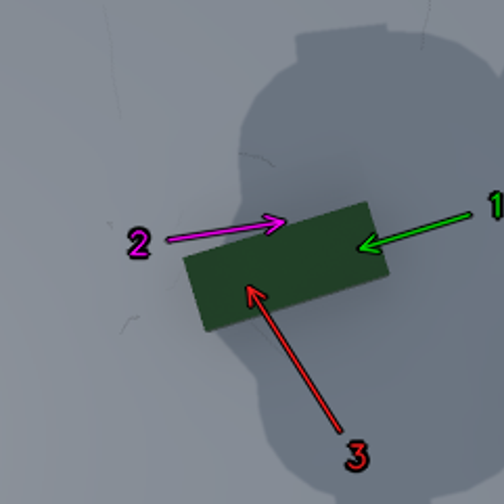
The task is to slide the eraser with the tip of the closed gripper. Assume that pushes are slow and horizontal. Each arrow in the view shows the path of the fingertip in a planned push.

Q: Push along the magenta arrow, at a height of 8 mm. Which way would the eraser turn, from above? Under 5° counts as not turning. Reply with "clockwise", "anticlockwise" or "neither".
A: neither
